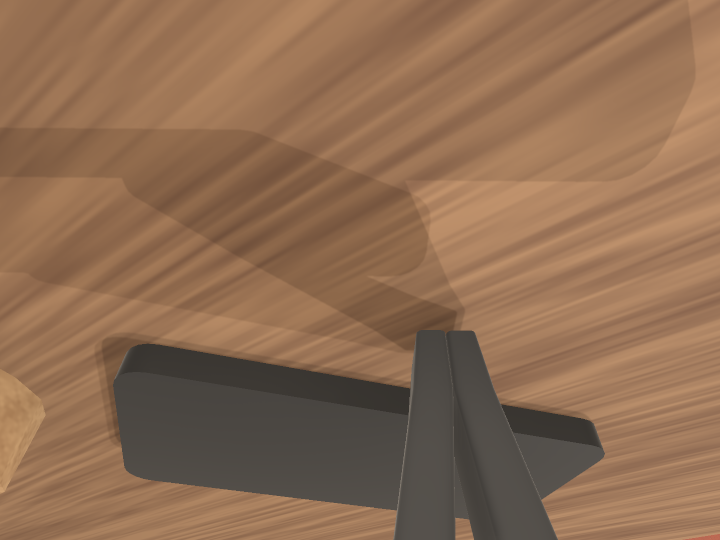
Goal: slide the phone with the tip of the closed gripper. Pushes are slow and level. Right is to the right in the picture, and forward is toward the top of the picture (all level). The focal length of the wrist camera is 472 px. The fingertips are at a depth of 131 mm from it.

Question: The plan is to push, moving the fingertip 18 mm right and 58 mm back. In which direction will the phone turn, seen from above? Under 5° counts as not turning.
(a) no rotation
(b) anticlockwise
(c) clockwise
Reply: c

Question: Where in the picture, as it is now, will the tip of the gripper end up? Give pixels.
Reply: (471, 447)

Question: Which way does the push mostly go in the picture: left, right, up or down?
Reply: down

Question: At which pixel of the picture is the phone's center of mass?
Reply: (355, 451)
